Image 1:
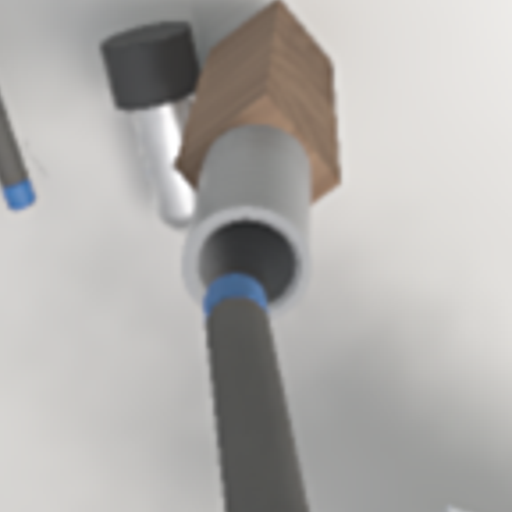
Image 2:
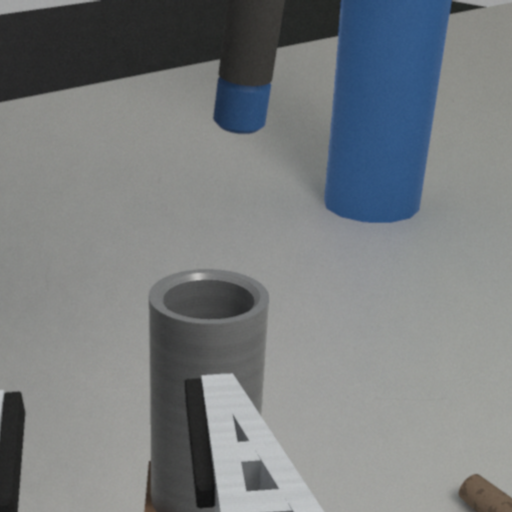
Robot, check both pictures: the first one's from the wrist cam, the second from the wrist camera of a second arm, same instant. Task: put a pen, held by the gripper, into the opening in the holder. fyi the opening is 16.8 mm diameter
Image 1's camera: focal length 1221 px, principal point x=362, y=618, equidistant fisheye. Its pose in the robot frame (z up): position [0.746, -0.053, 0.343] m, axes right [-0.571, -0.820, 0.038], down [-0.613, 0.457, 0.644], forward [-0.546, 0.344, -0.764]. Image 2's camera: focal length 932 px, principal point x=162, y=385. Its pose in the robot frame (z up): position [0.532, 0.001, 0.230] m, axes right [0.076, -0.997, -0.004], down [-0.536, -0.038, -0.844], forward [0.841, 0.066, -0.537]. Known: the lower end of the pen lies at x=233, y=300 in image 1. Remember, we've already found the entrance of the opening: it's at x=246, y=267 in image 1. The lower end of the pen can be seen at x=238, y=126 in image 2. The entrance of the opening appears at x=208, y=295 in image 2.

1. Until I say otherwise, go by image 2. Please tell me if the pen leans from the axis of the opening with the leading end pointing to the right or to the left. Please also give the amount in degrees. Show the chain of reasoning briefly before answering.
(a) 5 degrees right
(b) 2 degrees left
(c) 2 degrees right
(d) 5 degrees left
Leading end at x=238, y=126
10 mm back along its center line: x=246, y=67
If it were straight, that would be at x=240, y=66
The difference has a component of 5.6 px to the right
At about 6.06 px/mm, that's 5.6 / 6.06 = 0.9 mm
Its tail end leans asin(0.9 / 10) = 5° that way, so its leading end points to the left
So: d

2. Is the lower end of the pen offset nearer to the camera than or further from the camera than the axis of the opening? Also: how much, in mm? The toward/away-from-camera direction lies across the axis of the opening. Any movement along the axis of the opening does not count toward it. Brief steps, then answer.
Image 2: leading end at x=238, y=126, opening at x=208, y=295
Image 1: leading end at x=233, y=300, opening at x=246, y=267
Let g be the gap along the axis, d the offset away from image 2's camera, and s the offset to the right in image 2
s ≈ 4.3 mm
In image 2 it looks 28.9 mm out along the axis: 0.89 g + 0.45 d - 0.01 s = 28.9
In image 1 it looks 4.9 mm out along the axis: 0.4 g - 0.66 d - 0.63 s = 4.9
Solving: g = 29.4 mm, d = 6.3 mm
So: Further, 6.3 mm

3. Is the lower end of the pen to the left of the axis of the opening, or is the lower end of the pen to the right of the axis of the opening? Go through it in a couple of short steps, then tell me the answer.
Leading end at x=238, y=126, opening at x=208, y=295
Gap along the axis ≈ 29.3 mm
Pushed straight in, it lands at x=232, y=280
Its miss has a component of 22.9 px to the right
Scale that way ≈ 5.39 px/mm
Offset = 22.9 / 5.39 = 4.2 mm
So: Right

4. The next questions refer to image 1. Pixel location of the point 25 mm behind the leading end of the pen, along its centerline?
x=246, y=382

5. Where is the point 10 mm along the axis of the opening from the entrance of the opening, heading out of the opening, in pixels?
x=243, y=291

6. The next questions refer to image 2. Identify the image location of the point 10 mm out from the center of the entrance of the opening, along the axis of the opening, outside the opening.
x=210, y=244

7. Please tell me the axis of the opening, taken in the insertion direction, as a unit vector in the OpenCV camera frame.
[0.00, 0.84, 0.54]

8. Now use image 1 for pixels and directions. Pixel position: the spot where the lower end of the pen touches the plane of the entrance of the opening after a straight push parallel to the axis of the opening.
x=243, y=225
